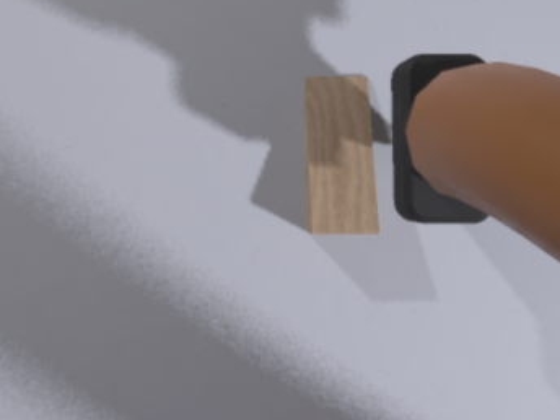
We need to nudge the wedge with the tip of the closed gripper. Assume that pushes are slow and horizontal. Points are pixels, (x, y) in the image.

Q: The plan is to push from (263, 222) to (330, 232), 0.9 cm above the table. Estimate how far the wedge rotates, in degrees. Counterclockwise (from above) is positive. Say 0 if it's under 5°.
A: 17
